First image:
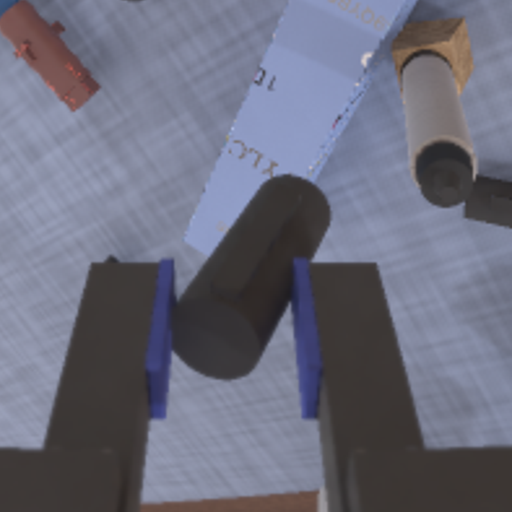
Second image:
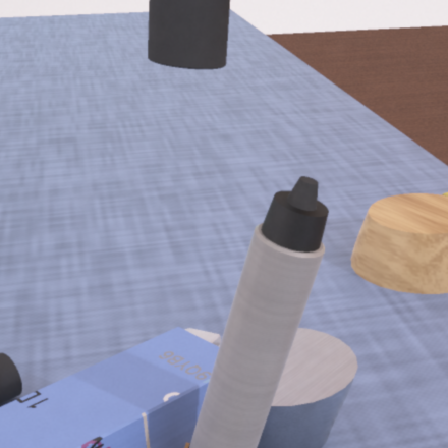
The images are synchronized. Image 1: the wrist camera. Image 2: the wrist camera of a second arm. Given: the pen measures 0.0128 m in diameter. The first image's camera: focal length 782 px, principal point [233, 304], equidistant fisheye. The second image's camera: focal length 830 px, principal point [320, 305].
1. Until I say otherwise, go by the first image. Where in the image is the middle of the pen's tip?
[448, 194]
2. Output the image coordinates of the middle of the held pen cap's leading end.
[292, 210]
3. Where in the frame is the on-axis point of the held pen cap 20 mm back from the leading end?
[259, 264]
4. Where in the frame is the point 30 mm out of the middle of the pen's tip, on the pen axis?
[460, 275]
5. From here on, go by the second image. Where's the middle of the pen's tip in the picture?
[309, 180]
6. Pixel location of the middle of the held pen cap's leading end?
[187, 62]
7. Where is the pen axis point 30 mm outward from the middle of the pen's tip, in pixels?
[357, 31]
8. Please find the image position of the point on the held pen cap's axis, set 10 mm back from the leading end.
[189, 9]
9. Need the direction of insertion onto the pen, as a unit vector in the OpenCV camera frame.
[-0.30, 0.84, 0.45]
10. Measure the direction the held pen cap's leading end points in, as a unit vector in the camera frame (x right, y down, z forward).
[-0.11, 0.90, 0.42]
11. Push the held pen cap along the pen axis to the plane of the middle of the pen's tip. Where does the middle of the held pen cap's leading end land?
[173, 122]
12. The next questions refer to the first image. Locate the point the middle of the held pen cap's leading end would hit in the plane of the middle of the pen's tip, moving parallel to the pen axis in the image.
[298, 180]
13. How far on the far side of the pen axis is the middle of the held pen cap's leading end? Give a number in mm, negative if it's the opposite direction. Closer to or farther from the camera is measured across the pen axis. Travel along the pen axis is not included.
-2.7
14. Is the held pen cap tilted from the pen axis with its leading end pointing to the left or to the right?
Right
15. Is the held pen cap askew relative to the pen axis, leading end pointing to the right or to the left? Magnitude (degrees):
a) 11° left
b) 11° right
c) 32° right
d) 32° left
b
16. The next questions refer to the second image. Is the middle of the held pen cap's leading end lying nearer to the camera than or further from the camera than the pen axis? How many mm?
10.5 mm further
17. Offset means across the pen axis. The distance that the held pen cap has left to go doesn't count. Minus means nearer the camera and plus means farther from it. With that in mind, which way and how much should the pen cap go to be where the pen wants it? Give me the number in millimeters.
-10.5 mm
